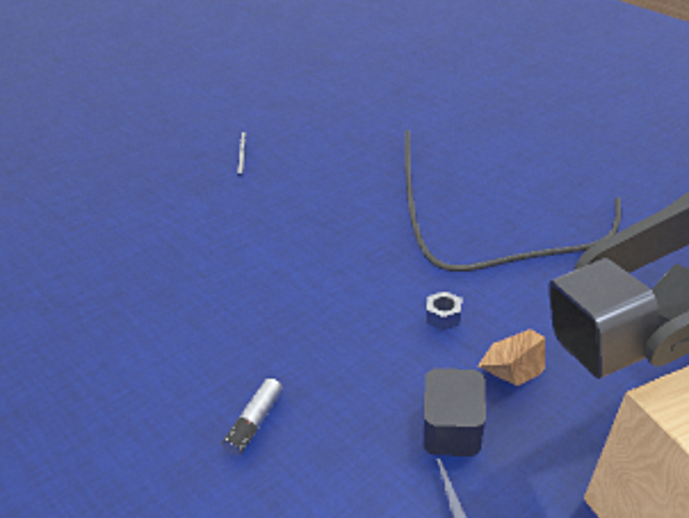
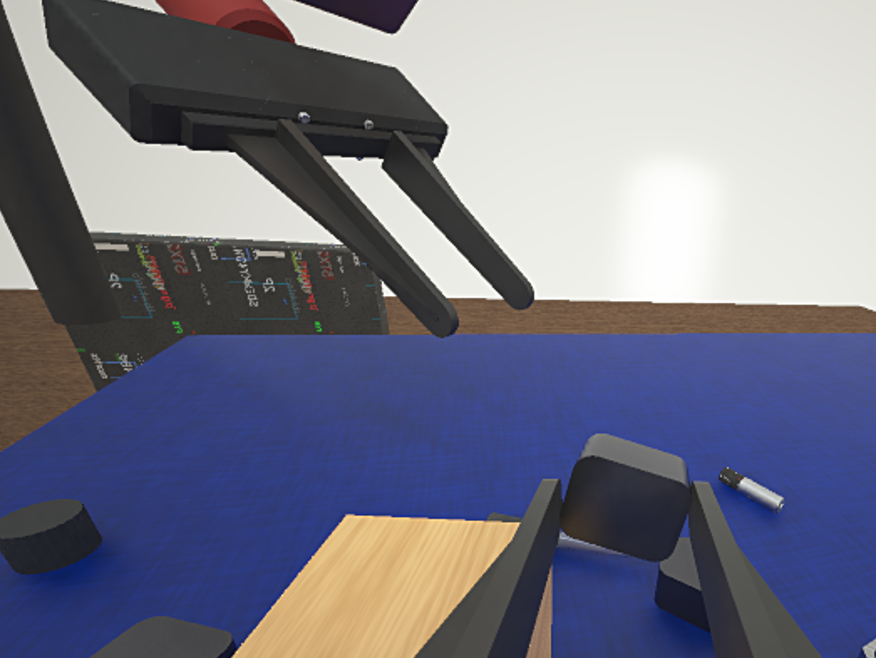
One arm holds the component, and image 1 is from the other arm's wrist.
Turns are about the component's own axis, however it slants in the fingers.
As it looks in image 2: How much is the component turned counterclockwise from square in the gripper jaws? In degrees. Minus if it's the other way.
-16
